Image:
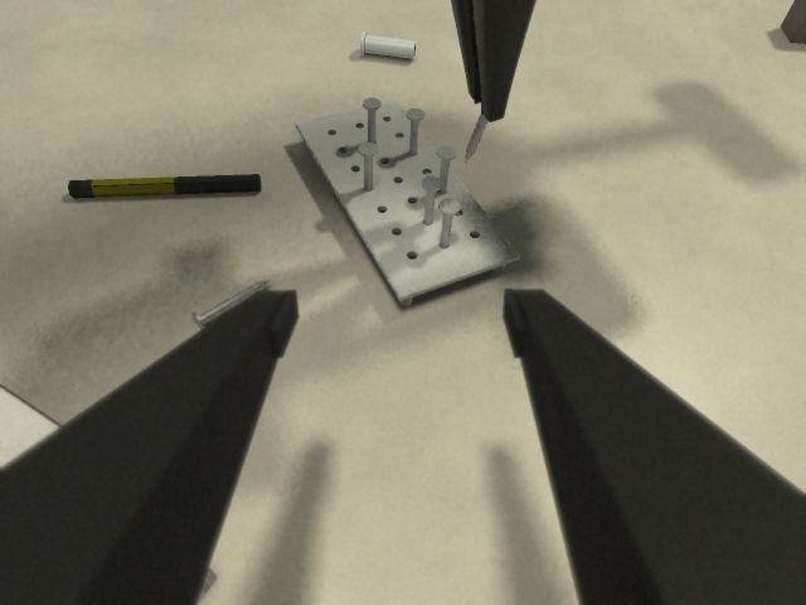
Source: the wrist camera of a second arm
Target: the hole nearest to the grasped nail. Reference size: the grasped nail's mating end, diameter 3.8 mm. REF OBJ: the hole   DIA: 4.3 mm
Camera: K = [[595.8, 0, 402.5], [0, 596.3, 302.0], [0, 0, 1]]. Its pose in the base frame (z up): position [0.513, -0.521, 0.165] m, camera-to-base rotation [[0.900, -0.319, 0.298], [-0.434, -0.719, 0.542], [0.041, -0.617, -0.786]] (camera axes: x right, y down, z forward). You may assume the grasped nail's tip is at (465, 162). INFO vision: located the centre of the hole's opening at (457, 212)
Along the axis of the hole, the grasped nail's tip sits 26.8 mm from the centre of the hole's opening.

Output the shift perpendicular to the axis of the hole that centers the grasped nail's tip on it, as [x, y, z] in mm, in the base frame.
[0.0, 0.0, 0.0]
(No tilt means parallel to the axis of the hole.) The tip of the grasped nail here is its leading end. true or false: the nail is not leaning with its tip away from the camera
true
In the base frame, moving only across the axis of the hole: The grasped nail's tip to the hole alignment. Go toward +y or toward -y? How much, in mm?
0.0 mm
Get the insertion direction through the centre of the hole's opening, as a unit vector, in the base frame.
[0.00, 0.00, -1.00]
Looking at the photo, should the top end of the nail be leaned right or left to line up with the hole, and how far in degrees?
Left, 13°
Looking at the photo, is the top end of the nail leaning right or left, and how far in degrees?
Right, 13°
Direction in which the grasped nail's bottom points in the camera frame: [-0.30, 0.73, 0.62]
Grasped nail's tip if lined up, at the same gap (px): (465, 162)
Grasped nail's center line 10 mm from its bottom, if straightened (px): (468, 141)
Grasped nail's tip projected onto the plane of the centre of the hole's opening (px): (457, 212)
